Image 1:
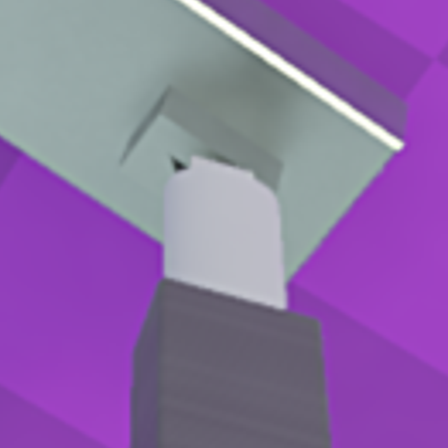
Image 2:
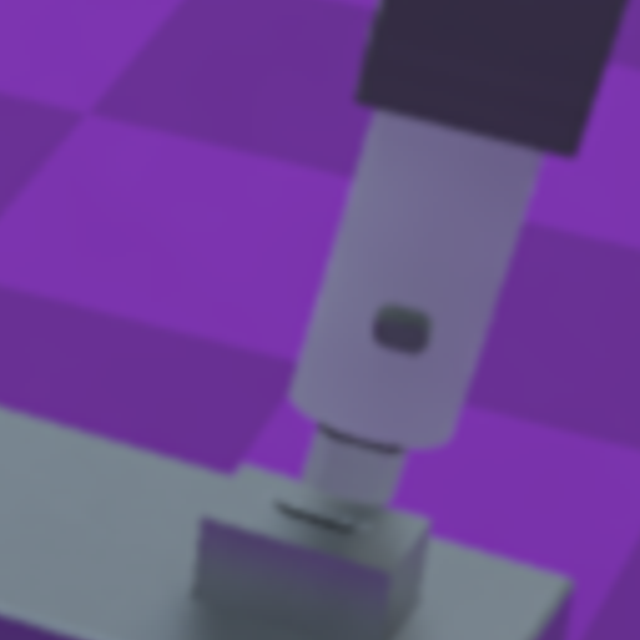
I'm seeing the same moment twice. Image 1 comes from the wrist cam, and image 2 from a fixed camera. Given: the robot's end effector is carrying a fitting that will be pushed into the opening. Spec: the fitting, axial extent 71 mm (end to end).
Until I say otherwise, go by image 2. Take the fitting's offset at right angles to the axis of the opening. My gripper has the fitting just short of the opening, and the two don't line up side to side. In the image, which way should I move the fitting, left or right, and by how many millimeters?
Left, 1.4 mm

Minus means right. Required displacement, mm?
1.4 mm

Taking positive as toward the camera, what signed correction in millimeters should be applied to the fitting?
+1.9 mm

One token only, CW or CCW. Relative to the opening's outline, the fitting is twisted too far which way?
CCW

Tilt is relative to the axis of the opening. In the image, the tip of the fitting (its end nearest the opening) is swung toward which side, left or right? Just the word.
left
